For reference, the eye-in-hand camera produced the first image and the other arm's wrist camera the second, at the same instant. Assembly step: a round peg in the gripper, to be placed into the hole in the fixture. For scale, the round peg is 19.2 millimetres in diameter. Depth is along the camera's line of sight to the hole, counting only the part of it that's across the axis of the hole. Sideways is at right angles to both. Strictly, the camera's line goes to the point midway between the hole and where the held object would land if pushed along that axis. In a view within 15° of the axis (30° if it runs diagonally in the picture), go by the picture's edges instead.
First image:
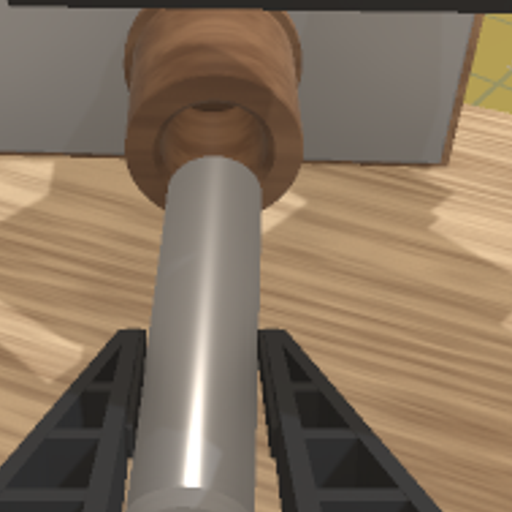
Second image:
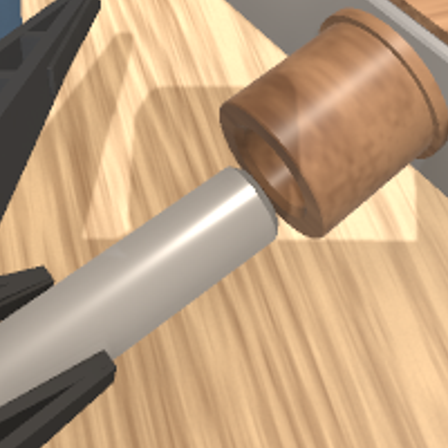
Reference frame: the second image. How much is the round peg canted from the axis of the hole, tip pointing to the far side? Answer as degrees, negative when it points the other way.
-2
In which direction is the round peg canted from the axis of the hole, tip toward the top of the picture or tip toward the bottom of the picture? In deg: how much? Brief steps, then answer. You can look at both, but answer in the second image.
Tip at (258, 197)
50 mm back along its center line: (58, 340)
If it were straight, that would be at (65, 350)
The difference has a component of 12.3 px toward the top of the picture
At about 5.07 px/mm, that's 12.3 / 5.07 = 2.4 mm
Its back end leans asin(2.4 / 50) = 3° that way, so its tip points toward the bottom of the picture
So: Down, 3°
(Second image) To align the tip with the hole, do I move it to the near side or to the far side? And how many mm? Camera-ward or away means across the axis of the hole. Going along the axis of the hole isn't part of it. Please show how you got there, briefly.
The second image: tip at (258, 197), hole at (269, 171)
The first image: tip at (215, 189), hole at (214, 153)
Let g be the gap along the axis, d the offset away from the second image's camera, and s the offset downward in the second image
s ≈ 3.0 mm
In the second image it looks 5.4 mm out along the axis: 0.96 g + 0.28 d = 5.4
In the first image it looks 7.3 mm out along the axis: 0.57 g + 0.72 d + 0.4 s = 7.3
Solving: g = 4.1 mm, d = 5.2 mm
So: Near side, 5.2 mm
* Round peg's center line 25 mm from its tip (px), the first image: (208, 271)
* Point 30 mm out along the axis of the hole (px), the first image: (215, 248)
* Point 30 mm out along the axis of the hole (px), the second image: (158, 258)
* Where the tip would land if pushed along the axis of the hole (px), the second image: (271, 186)
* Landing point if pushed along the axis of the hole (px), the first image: (214, 177)
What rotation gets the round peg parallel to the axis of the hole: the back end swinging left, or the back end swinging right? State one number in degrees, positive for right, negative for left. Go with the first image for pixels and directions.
3
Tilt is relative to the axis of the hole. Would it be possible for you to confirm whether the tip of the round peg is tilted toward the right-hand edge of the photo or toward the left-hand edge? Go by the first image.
It is tilted toward the right-hand edge.
